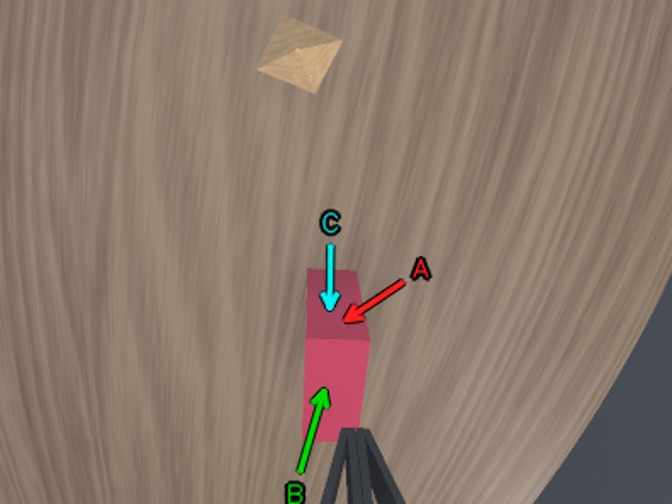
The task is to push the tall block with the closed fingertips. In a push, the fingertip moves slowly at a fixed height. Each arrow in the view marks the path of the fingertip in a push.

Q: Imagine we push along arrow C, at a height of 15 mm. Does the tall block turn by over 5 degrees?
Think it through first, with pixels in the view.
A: The push goes from (330, 246) to (329, 307).
In the view, it goes mostly down.
The center of mass is at (330, 349). Projected to the push's height, it's at (329, 327).
The push's line passes through the center of mass.
Pushing down, through the center of mass, slides it with almost no turn.
Answer: No
